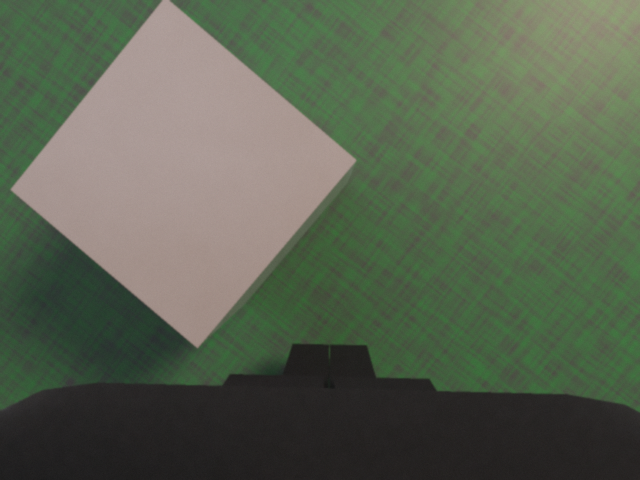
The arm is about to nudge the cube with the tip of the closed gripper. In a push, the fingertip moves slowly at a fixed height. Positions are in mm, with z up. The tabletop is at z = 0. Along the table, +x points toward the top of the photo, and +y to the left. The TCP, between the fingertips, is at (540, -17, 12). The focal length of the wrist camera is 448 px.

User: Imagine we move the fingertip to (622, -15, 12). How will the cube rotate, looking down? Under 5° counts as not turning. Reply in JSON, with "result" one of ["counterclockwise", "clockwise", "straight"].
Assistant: {"result": "counterclockwise"}
